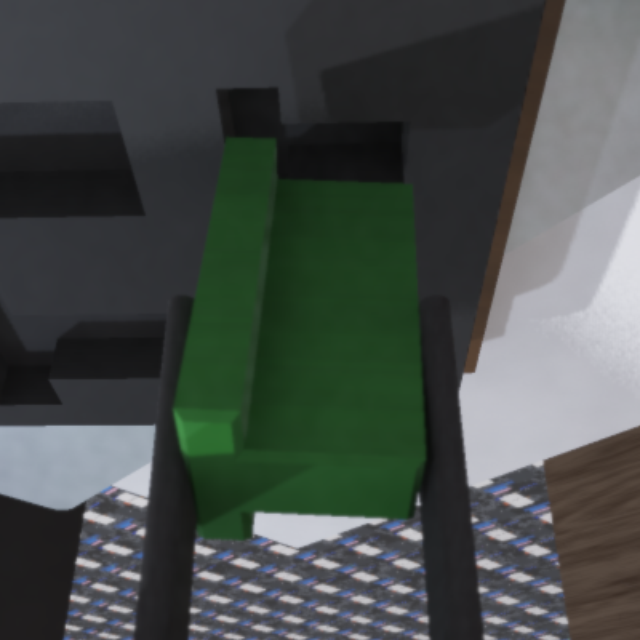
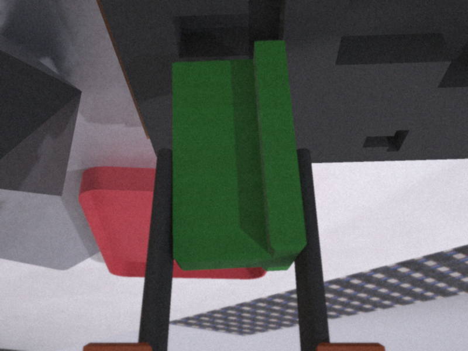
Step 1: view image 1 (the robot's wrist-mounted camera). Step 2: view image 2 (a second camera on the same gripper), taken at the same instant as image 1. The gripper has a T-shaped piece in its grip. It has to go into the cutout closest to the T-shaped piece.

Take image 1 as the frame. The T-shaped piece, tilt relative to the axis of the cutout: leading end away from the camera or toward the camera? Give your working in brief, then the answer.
If it were straight, the T-shaped piece would be seen about 48° from end-on
It's seen about 40° from end-on
Its rear end leans 48 - 40 = 8° toward the camera, so its leading end points away from the camera
Final answer: away

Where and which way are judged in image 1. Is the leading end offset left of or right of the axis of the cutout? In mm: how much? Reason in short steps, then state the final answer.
Leading end at [320, 210], cutout at [316, 159]
Gap along the axis ≈ 14.6 mm
Pushed straight in, it lands at [320, 155]
Its miss has a component of 3.9 px right
Scale that way ≈ 5.01 px/mm
Offset = 3.9 / 5.01 = 0.8 mm
Final answer: right, 0.8 mm

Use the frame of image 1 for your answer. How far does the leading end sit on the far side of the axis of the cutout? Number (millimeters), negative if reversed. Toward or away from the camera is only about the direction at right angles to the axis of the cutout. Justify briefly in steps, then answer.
Image 1: leading end at [320, 210], cutout at [316, 159]
Image 2: leading end at [227, 71], cutout at [229, 36]
Let g be the gap along the axis, d the offset away from image 1's camera, and s the offset to the right in image 1
s ≈ 0.8 mm
In image 1 it looks 9.5 mm out along the axis: 0.7 g + 0.72 d = 9.5
In image 2 it looks 10.9 mm out along the axis: 0.7 g - 0.71 d + 0.01 s = 10.9
Solving: g = 14.6 mm, d = -1.0 mm
Final answer: -1.0
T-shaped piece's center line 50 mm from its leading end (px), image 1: [306, 424]
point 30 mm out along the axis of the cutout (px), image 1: [315, 277]
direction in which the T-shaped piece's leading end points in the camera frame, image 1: [0.05, -0.75, 0.66]
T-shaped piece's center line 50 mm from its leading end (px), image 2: [235, 222]
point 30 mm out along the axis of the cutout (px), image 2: [229, 108]
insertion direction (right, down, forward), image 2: [-0.01, -0.88, 0.48]
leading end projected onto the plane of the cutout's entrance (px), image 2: [226, 38]

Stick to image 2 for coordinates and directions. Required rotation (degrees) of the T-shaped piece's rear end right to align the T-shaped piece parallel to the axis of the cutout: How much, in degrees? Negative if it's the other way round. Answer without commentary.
-2

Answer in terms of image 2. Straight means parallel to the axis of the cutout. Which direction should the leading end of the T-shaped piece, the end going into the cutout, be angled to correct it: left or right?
right
